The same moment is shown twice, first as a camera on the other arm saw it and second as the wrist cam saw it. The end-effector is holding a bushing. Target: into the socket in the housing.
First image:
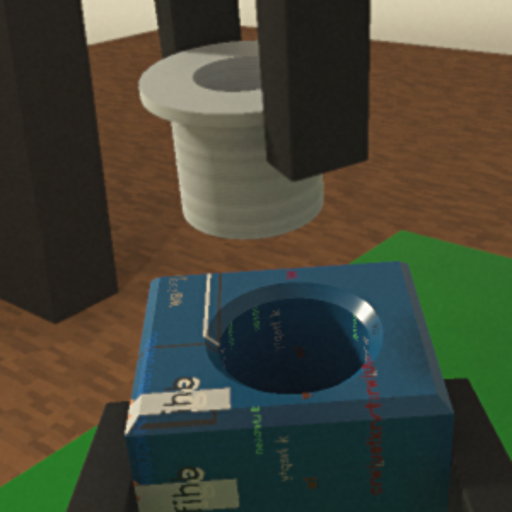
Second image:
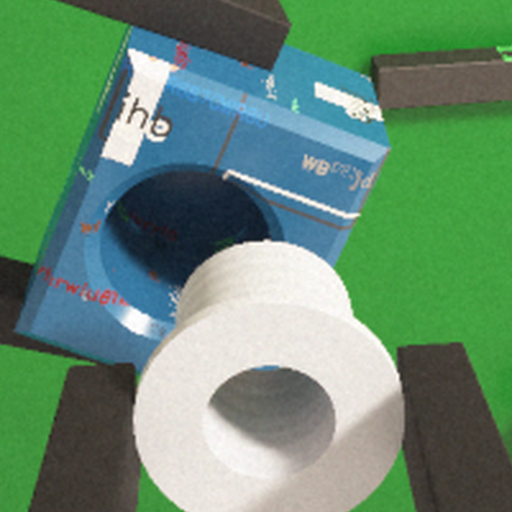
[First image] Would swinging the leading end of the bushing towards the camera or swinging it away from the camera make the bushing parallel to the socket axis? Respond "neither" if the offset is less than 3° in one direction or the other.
neither
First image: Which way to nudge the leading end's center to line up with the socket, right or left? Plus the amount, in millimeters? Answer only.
5 mm right
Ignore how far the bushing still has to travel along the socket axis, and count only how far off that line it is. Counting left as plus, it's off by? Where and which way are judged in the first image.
5 mm
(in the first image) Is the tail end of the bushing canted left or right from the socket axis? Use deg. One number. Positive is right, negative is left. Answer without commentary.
-0.2
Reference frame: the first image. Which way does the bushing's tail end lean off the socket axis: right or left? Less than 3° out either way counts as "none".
none
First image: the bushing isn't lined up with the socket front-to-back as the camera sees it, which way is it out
back, away from the camera
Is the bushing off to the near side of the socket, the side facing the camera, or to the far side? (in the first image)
far
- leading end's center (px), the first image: (253, 202)
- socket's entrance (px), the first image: (293, 333)
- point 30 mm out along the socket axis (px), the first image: (284, 166)
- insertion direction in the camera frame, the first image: [0.05, 0.87, 0.49]
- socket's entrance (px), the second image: (185, 256)
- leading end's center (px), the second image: (263, 320)
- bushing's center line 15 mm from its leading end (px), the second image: (267, 388)
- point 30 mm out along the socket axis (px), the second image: (176, 376)
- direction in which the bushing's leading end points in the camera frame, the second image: [-0.03, -0.35, 0.94]
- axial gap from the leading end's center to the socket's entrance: 19 mm
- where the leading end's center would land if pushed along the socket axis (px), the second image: (260, 248)
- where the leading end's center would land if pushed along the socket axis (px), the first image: (261, 300)
